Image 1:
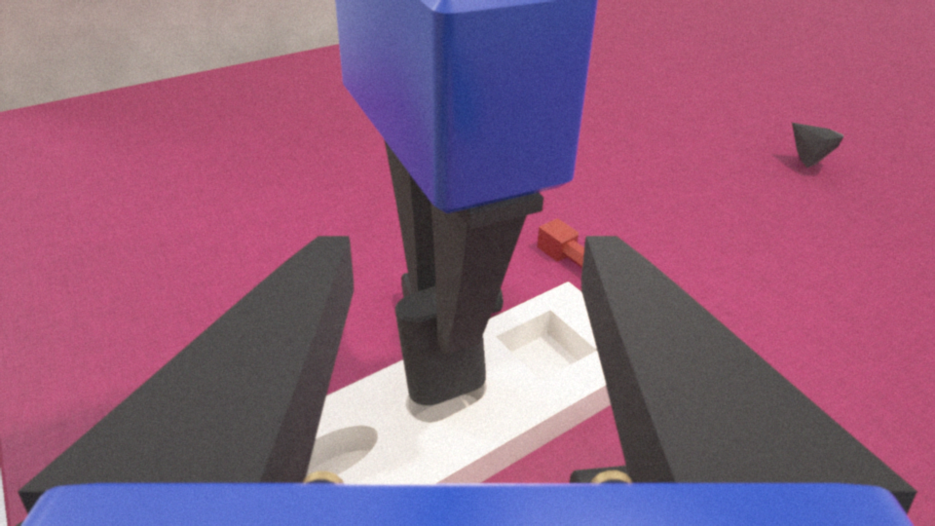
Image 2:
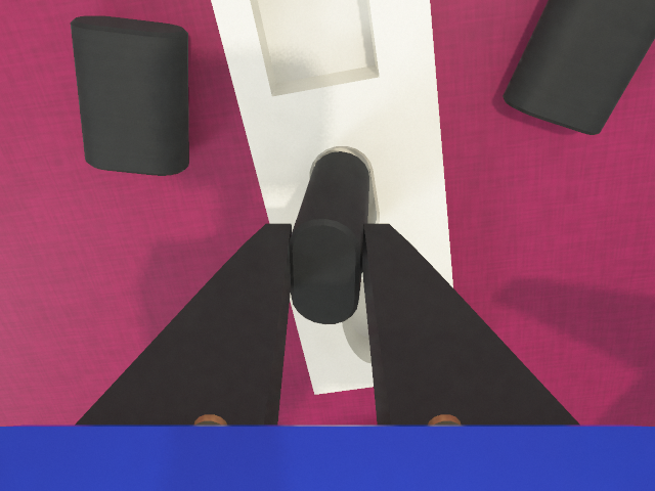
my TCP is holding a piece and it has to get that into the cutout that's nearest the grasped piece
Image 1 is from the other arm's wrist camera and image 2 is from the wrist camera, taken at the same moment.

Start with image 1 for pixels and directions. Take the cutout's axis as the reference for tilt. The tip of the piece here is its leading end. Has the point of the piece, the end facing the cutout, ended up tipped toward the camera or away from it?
Toward the camera

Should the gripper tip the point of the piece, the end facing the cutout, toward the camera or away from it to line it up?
Away from it

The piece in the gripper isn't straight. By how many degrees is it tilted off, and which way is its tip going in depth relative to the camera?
6°, tip toward the camera

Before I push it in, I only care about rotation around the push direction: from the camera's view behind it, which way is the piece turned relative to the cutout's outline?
Clockwise

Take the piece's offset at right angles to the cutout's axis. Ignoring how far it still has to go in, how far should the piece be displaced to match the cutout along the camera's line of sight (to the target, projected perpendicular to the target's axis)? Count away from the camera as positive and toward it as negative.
-2.1 mm

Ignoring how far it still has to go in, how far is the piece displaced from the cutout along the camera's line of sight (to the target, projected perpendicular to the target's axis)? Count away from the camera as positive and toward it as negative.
+2.1 mm

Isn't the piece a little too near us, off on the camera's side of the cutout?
No

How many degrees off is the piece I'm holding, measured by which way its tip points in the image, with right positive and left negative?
5°

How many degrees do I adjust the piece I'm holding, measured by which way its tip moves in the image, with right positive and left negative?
-5°
